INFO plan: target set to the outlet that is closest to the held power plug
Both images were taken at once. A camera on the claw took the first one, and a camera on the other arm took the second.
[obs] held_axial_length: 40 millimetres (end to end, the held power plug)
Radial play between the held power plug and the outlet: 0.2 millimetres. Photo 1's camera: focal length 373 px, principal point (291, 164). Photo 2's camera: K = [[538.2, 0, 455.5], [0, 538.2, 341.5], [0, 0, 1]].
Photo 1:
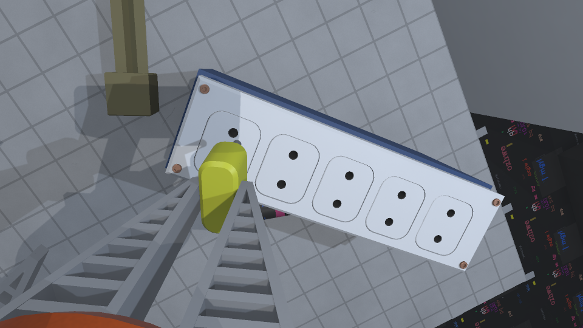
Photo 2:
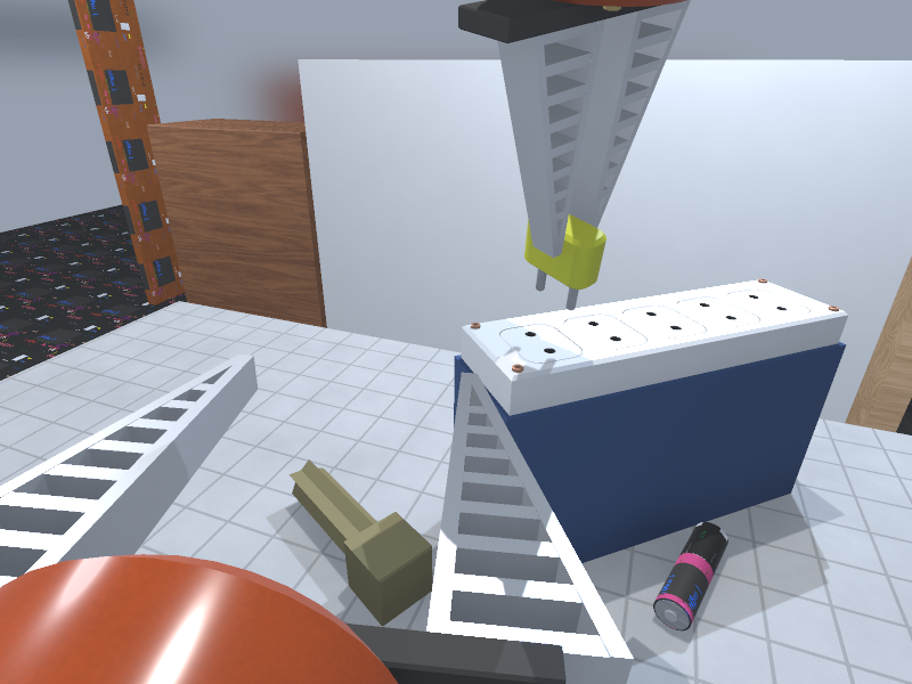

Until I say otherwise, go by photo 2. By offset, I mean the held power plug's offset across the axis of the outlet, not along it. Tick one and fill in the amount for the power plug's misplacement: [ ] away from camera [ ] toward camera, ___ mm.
Away from camera, 3.5 mm
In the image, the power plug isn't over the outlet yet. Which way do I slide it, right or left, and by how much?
Left, 5.1 mm
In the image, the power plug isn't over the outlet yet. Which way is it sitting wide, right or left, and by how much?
Right, 5.1 mm
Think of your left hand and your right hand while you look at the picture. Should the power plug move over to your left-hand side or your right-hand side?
It should move over to the left-hand side.
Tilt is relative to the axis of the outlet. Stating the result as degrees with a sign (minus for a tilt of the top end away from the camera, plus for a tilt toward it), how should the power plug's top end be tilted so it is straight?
-16°
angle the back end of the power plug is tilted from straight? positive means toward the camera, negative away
+16°
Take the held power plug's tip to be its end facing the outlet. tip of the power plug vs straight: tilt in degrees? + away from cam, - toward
+16°
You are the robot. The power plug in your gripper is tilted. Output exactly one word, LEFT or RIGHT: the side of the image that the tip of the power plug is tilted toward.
LEFT
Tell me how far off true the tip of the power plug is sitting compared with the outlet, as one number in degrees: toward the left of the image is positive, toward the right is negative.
3°
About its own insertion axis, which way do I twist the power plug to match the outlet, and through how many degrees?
Clockwise, through 19 degrees.
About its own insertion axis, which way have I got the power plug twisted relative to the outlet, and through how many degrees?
Counterclockwise, through 19 degrees.
